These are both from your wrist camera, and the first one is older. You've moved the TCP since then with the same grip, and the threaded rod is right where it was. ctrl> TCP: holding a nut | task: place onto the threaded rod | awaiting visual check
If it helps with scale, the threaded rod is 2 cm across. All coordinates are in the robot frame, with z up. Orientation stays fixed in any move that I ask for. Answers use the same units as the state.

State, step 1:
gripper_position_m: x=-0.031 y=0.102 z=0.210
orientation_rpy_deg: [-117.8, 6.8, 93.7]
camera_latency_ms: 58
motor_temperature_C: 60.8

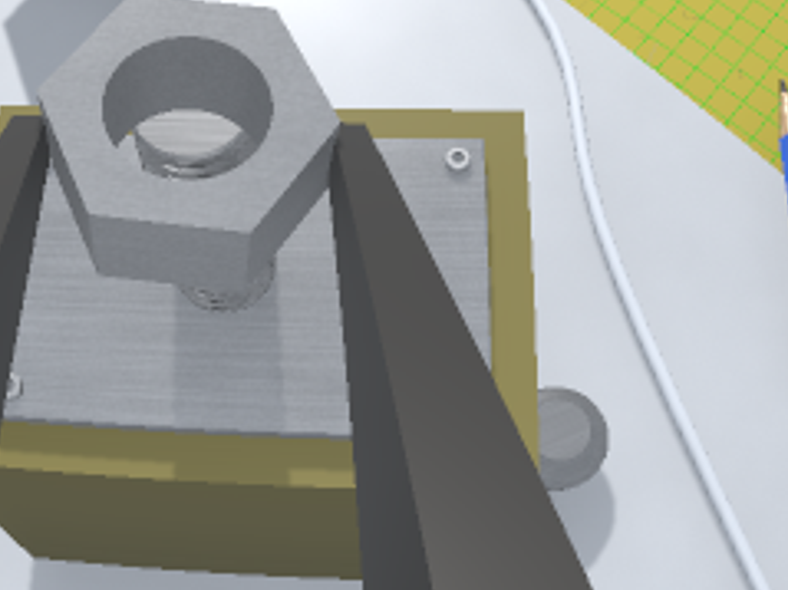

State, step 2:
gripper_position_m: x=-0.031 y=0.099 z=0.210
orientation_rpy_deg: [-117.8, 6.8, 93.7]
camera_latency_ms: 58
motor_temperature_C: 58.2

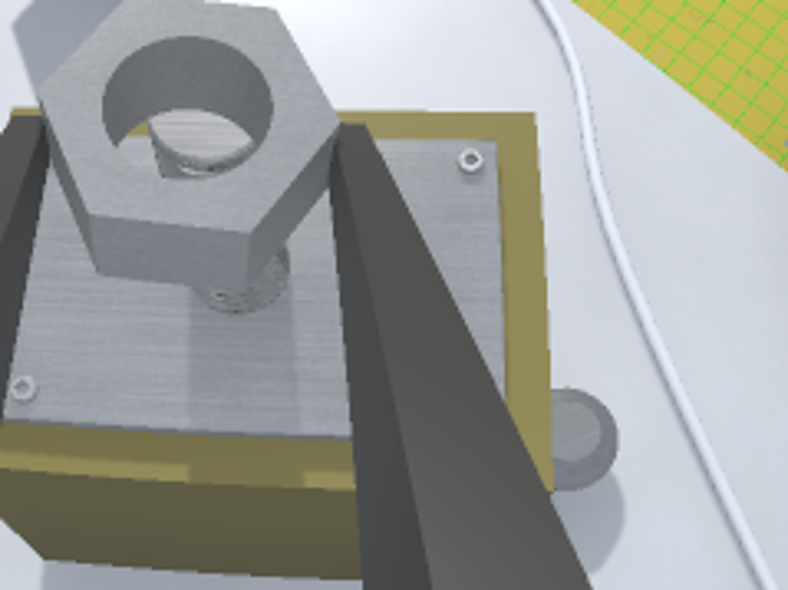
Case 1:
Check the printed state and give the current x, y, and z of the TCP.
x=-0.031 y=0.099 z=0.210
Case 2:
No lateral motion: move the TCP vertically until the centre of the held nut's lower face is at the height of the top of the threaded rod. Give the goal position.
x=-0.031 y=0.099 z=0.197
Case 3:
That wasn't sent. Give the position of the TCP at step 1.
x=-0.031 y=0.102 z=0.210
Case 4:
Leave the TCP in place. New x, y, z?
x=-0.031 y=0.099 z=0.210
